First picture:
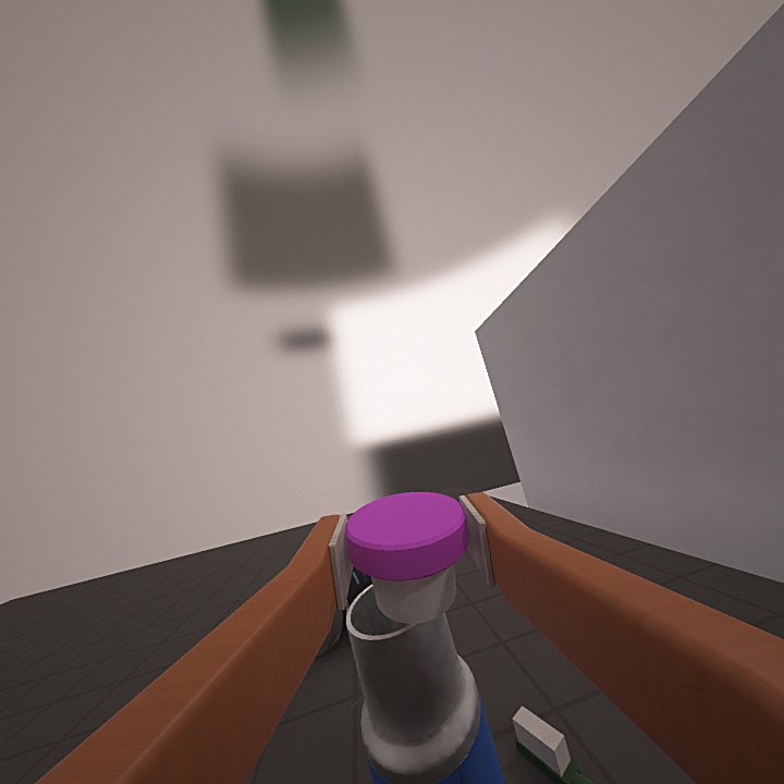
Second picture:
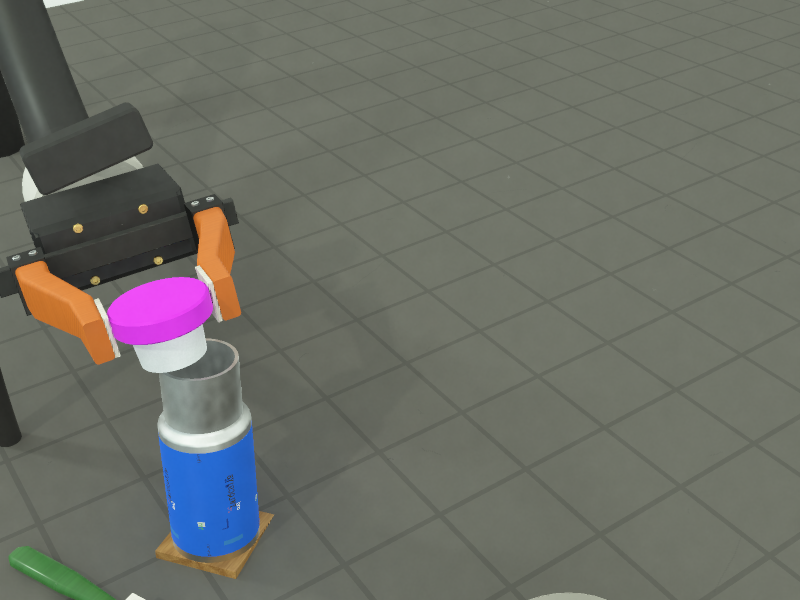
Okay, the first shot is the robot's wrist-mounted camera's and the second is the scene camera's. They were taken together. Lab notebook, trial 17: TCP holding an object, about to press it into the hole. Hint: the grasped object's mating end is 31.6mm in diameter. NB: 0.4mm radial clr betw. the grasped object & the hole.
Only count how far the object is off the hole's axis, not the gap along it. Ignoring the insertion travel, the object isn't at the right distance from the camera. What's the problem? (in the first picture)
It's too close to the camera.
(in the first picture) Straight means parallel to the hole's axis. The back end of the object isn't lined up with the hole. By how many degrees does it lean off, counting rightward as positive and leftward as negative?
+7.2°
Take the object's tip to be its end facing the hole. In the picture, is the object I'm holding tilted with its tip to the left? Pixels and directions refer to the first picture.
Yes
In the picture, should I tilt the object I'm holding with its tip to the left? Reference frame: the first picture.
No
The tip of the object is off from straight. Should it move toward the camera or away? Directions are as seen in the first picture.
toward
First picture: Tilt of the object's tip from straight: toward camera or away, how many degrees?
Away, 7.0°
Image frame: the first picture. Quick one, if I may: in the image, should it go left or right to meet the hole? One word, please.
left
